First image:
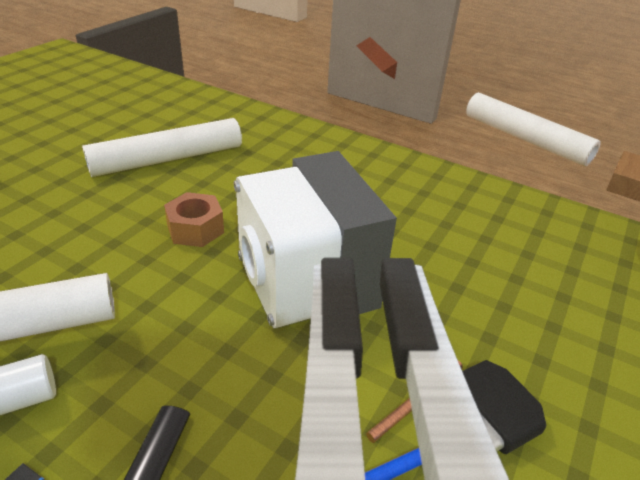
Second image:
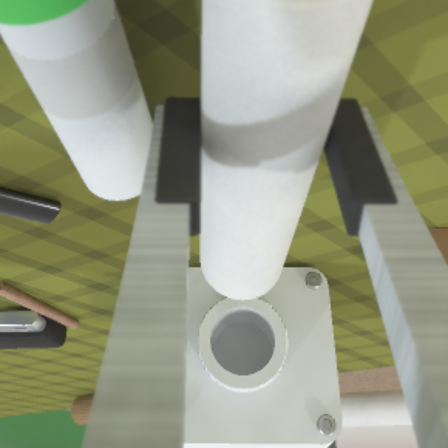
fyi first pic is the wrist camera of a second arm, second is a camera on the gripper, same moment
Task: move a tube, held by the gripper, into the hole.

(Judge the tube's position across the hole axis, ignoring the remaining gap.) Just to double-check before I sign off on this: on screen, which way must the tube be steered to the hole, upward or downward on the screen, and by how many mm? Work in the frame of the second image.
Downward, 5 mm
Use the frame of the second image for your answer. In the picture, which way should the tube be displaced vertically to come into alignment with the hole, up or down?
Down
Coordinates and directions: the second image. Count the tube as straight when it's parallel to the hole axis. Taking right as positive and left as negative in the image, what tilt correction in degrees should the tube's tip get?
4°
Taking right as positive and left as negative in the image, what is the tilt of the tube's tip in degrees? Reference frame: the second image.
-4°
